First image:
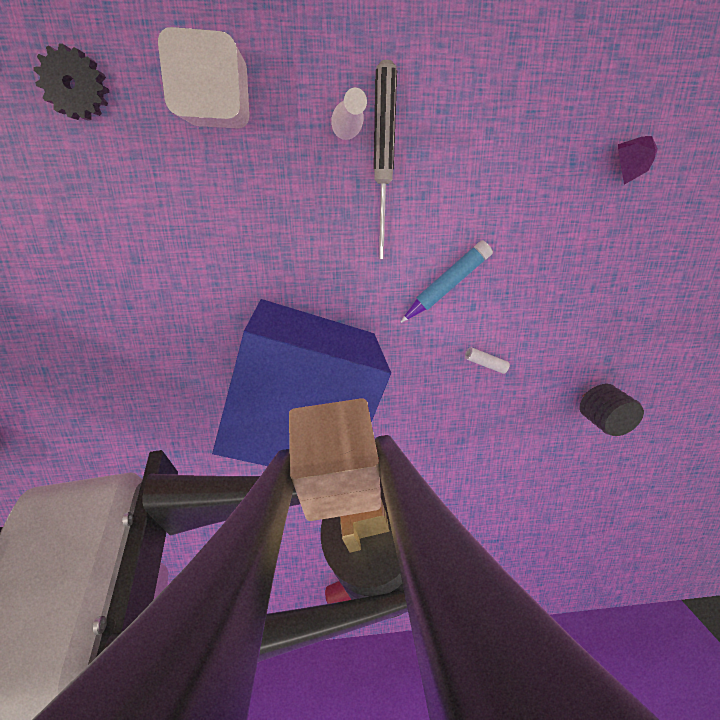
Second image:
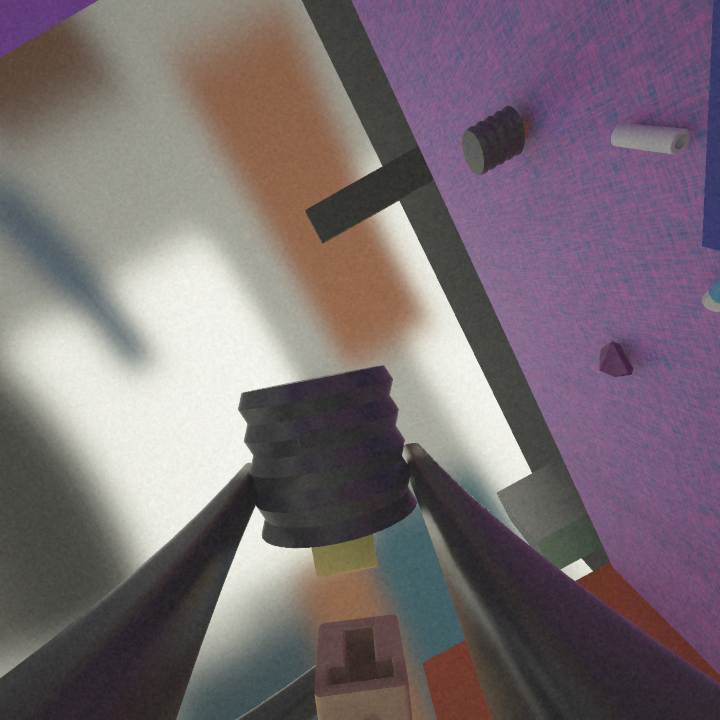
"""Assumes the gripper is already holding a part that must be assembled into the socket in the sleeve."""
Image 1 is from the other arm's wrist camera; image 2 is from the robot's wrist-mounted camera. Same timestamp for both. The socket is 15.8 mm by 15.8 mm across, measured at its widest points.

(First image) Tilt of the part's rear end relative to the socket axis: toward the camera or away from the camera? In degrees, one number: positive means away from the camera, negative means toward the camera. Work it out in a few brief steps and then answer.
Tip at [360, 511]
30 mm back along its center line: [376, 548]
If it were straight, that would be at [365, 544]
The difference has a component of 6.3 px toward the camera
At about 2.63 px/mm, that's 6.3 / 2.63 = 2.4 mm
Its rear end leans asin(2.4 / 30) = 5° that way, so its tip points away from the camera
Answer: -5
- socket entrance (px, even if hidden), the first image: [339, 480]
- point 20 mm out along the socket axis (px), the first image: [345, 509]
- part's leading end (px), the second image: [348, 558]
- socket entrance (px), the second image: [359, 651]
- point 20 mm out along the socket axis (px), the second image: [350, 579]
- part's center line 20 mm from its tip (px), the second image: [333, 483]
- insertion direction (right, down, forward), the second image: [0.11, 0.99, 0.13]
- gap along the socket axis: 22.3 mm
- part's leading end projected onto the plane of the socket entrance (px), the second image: [357, 635]
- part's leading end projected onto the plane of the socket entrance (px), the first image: [356, 478]
